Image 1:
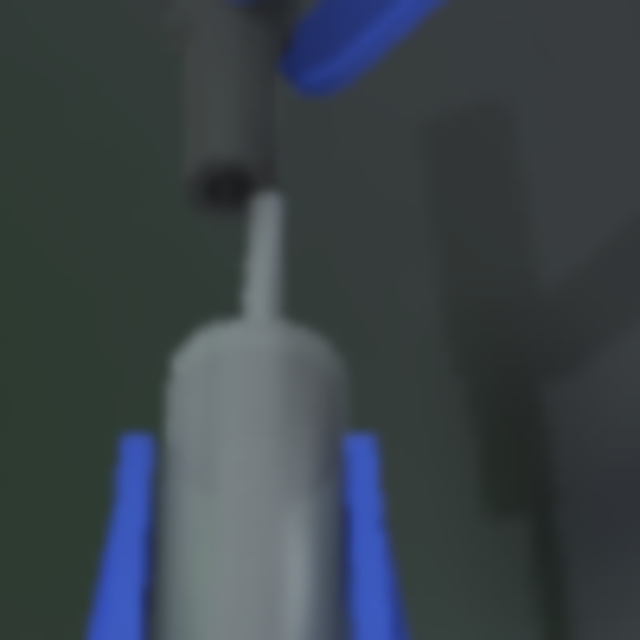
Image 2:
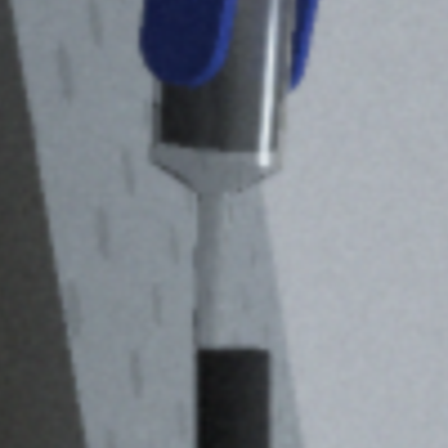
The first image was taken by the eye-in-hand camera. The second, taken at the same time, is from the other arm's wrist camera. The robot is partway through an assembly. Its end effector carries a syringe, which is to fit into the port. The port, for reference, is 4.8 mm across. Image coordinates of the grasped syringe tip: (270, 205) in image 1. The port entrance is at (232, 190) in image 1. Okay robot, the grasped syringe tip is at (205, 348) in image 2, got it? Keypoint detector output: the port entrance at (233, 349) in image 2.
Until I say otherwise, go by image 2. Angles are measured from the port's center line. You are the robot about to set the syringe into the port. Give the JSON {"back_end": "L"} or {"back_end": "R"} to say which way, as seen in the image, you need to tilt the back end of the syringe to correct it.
{"back_end": "L"}
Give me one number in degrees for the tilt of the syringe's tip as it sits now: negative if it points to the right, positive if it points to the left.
+3°
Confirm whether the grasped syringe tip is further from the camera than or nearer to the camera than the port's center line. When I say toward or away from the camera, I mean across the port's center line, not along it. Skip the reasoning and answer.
nearer
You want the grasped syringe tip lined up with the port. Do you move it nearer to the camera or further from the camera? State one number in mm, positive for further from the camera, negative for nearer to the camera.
2
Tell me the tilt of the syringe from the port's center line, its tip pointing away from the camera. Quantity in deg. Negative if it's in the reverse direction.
-2
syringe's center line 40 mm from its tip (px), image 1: (247, 602)
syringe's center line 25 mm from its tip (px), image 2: (220, 106)
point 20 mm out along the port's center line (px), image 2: (236, 159)
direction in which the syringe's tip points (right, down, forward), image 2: [-0.06, 0.99, 0.16]
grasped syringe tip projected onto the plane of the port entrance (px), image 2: (205, 350)
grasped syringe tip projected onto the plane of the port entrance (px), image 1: (270, 203)
